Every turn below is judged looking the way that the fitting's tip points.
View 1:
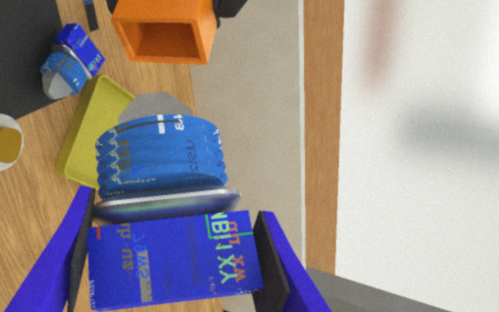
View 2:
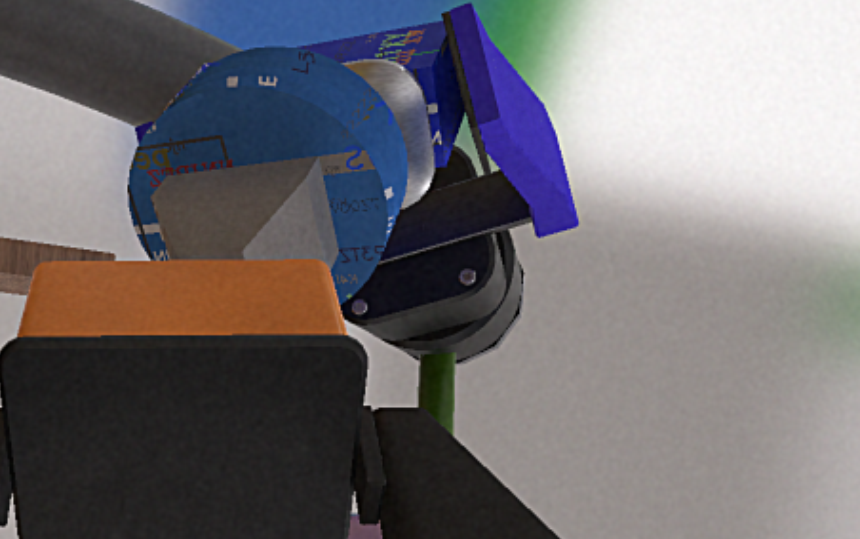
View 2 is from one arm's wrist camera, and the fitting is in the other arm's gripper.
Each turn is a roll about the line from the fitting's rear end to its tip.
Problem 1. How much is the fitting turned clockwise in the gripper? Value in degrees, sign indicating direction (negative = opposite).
-7.0
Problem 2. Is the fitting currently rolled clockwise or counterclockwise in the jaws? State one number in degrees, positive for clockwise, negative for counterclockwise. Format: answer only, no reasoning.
-7.0
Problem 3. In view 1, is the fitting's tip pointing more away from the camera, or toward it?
away
